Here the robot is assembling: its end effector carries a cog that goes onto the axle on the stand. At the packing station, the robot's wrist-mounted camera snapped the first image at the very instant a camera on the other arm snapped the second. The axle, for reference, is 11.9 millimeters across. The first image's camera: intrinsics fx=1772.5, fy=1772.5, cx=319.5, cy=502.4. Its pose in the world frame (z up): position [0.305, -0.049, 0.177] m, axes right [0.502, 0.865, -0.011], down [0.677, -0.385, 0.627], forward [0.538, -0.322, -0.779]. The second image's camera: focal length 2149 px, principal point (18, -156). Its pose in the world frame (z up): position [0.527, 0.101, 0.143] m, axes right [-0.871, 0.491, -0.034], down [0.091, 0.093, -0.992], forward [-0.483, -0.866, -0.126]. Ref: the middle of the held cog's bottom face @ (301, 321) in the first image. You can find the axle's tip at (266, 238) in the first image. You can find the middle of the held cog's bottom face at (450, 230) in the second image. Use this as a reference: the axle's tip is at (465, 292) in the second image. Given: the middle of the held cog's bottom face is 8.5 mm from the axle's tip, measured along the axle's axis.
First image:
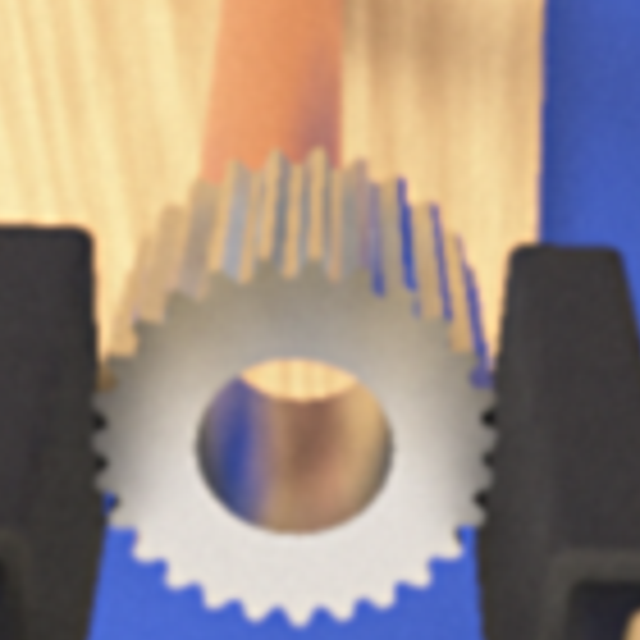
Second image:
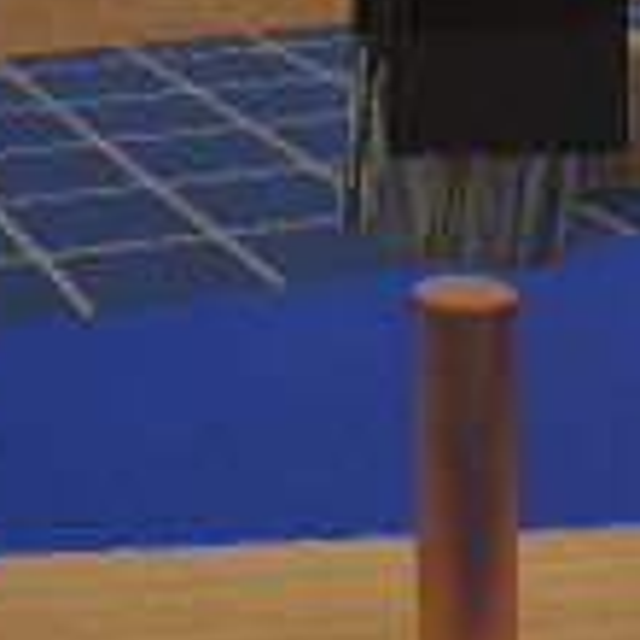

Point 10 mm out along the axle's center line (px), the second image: (464, 209)
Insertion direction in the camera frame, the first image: [0.01, -0.63, 0.78]
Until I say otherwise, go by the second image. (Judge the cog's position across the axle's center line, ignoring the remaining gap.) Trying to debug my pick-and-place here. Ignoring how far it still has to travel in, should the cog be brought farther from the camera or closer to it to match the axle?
Farther
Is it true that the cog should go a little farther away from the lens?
Yes
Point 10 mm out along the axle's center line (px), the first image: (261, 307)
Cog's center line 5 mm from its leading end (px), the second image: (456, 188)
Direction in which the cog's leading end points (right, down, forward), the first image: [0.01, -0.50, 0.86]
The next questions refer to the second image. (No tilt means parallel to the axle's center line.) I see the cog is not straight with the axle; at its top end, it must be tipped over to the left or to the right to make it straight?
It must be tipped to the left.
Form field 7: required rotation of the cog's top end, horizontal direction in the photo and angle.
Left, 8°
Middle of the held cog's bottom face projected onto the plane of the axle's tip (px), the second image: (451, 300)
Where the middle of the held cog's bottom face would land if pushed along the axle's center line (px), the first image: (303, 262)
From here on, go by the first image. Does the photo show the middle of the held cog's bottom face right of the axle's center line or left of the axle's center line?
Right
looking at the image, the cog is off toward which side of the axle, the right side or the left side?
the right side
